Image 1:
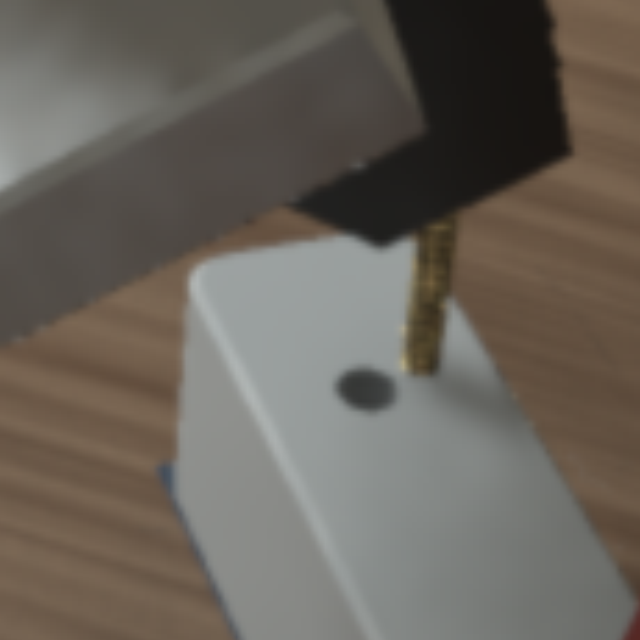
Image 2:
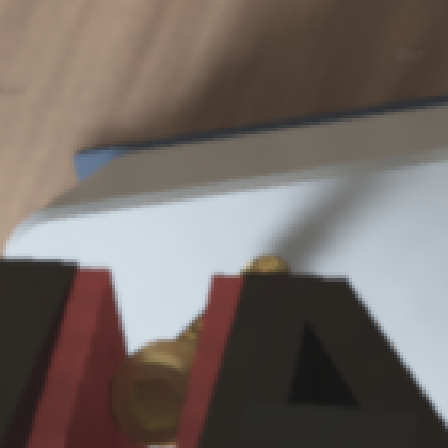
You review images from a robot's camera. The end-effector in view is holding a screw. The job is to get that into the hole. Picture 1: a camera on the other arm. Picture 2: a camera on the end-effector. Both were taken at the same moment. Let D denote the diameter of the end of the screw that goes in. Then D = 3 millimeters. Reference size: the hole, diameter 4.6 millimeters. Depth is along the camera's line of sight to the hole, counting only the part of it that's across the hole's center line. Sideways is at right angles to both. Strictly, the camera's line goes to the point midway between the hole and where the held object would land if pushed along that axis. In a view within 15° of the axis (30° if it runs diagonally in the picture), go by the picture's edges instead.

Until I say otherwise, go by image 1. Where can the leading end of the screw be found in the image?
(420, 365)
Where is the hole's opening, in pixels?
(367, 389)
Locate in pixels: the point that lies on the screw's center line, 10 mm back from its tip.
(435, 249)
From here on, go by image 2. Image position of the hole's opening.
(305, 345)
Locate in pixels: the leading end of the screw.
(269, 277)
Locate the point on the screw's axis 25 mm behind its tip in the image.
(155, 402)
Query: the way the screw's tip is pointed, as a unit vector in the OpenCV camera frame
[0.05, -0.33, 0.94]
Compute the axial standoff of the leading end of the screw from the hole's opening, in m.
0.0002 m
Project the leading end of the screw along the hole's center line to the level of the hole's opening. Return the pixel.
(270, 276)
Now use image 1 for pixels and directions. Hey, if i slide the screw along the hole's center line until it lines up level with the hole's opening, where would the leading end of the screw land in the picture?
(419, 367)
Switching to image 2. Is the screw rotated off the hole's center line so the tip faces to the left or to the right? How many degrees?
right, 3 degrees
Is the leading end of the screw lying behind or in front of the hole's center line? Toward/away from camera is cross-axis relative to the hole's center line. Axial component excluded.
in front
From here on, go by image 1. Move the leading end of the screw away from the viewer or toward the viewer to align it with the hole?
toward
